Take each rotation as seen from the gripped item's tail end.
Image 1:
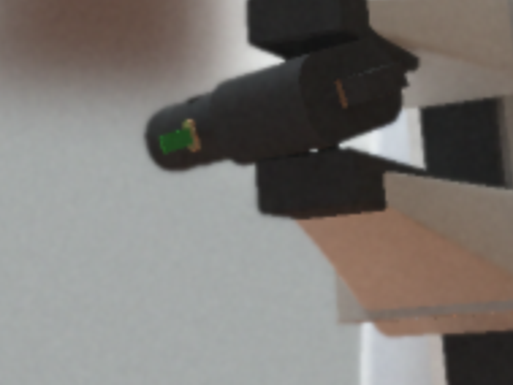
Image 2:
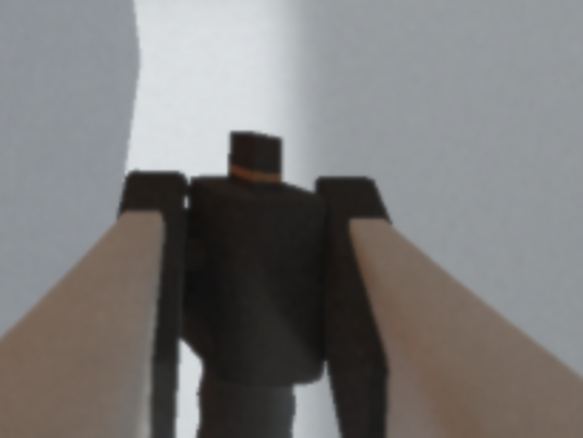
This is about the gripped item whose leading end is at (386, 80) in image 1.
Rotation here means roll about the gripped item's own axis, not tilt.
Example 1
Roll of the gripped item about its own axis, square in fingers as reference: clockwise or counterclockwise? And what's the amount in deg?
17° clockwise
